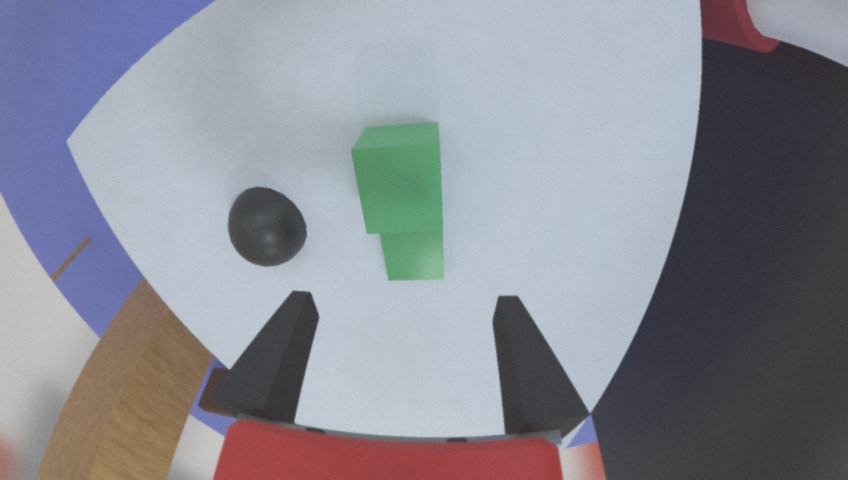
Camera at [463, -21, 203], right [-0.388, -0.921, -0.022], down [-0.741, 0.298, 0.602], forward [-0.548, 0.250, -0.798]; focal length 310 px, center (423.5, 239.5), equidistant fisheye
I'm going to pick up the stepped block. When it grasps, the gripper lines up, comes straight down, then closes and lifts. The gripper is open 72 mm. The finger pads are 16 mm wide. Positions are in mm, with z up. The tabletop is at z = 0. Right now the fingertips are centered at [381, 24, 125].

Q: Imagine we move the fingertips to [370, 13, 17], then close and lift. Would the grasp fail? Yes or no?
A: Yes

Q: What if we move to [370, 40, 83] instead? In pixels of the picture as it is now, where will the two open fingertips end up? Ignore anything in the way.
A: [325, 266] and [459, 268]
